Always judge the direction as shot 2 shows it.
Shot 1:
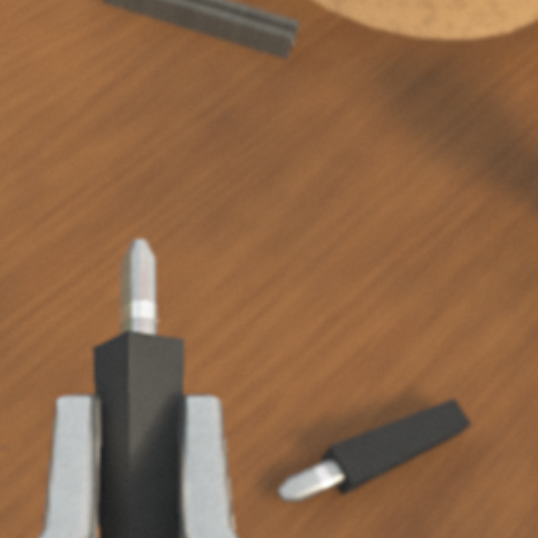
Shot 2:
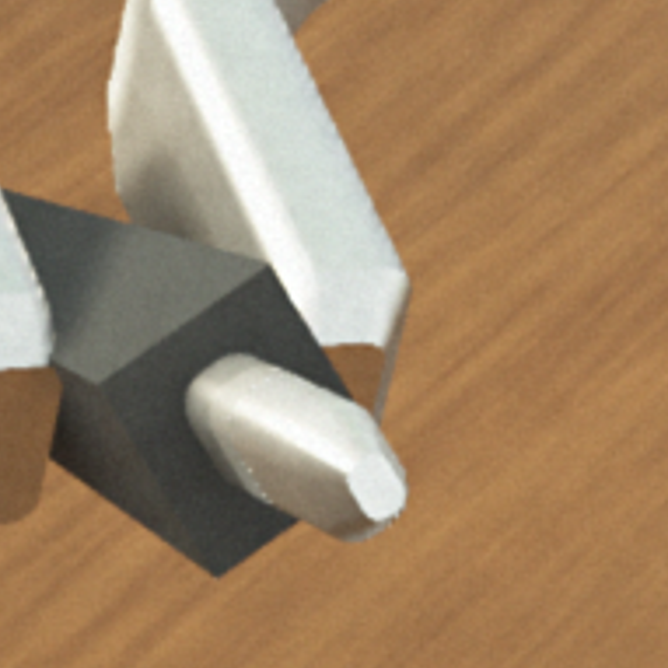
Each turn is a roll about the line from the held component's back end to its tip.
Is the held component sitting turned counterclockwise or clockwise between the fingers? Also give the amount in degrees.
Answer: counterclockwise, 31°
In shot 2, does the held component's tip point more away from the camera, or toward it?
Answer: toward
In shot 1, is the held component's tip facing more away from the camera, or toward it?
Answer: away
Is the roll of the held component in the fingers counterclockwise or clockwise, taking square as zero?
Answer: counterclockwise
